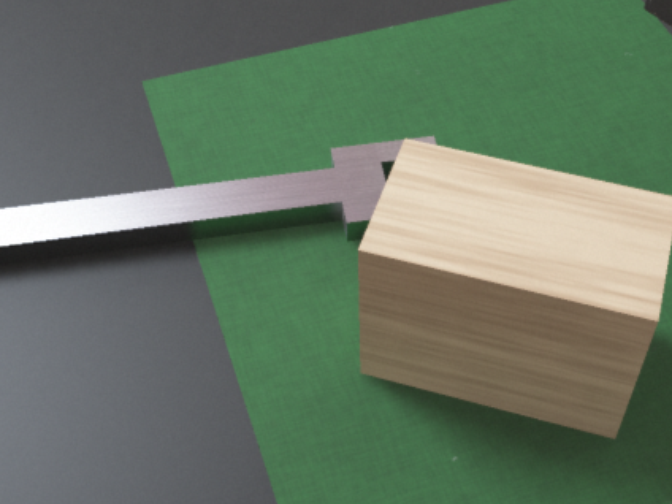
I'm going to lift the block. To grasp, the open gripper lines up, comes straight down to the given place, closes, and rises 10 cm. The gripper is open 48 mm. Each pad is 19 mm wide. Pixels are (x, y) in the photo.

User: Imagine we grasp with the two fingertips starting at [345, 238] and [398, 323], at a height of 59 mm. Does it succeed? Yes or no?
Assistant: No
